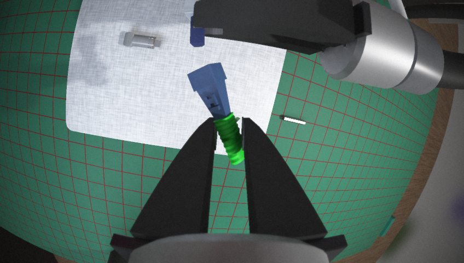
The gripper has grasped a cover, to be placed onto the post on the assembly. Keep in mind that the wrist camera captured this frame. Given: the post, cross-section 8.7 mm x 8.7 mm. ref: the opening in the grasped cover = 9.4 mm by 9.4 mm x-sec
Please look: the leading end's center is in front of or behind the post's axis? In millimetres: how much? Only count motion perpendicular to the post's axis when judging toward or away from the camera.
Unclear from this view: probably between 2.0 mm in front and 13.0 mm behind. I'd look again from closer, or from another side.

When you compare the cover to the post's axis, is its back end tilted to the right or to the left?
Right

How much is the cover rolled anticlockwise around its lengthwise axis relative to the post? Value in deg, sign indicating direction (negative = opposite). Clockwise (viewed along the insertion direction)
23

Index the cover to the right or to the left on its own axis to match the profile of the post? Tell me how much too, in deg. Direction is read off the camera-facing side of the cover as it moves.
Right, 23°

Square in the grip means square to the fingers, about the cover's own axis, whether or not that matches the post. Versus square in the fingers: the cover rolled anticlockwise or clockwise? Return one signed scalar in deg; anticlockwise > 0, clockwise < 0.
23

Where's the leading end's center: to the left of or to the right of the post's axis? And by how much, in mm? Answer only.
Right, 4.8 mm
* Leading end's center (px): (204, 68)
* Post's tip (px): (197, 46)
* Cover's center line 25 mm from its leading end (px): (217, 101)
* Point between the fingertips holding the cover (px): (229, 126)
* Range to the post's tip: 13.6 cm
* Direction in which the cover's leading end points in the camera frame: [-0.36, -0.90, -0.24]
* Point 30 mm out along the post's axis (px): (197, 89)
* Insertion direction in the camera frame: [0.01, -0.97, -0.24]
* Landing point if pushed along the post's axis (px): (204, 46)
